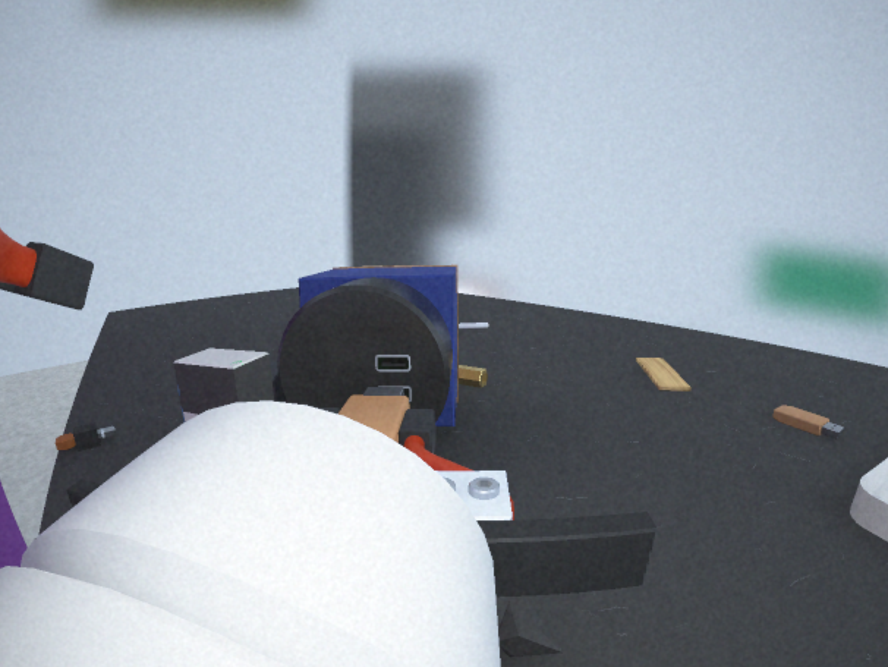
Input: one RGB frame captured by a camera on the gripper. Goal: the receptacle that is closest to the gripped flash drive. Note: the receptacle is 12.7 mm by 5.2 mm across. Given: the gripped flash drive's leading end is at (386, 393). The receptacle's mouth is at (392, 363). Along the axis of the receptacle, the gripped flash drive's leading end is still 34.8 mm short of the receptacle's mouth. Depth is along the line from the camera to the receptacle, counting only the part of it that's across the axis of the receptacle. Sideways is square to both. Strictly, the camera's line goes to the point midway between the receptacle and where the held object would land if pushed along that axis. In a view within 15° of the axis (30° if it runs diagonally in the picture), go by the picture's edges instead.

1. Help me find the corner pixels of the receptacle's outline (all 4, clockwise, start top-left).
(376, 356), (408, 356), (408, 369), (377, 369)

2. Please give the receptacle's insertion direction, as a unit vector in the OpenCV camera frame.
[0.01, -0.23, 0.97]

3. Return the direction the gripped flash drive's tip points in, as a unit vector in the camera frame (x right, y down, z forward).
[0.01, -0.23, 0.97]

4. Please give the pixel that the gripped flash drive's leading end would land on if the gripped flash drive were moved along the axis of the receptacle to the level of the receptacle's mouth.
(400, 364)

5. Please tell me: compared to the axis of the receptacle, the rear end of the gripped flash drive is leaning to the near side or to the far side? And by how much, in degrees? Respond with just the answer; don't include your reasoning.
0 deg

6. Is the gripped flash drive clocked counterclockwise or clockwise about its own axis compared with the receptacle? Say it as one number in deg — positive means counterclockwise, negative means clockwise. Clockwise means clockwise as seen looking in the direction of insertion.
0

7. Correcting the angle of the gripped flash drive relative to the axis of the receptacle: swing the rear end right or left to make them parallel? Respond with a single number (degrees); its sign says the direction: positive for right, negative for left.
0
